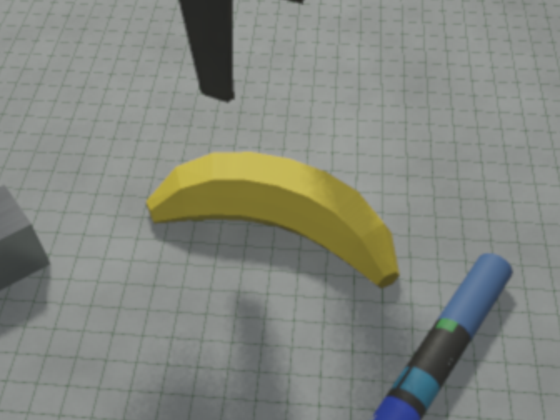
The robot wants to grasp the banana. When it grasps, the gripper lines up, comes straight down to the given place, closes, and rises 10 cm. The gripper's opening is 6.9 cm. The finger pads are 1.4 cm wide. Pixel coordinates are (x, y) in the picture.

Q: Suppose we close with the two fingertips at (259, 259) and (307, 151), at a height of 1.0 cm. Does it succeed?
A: Yes.
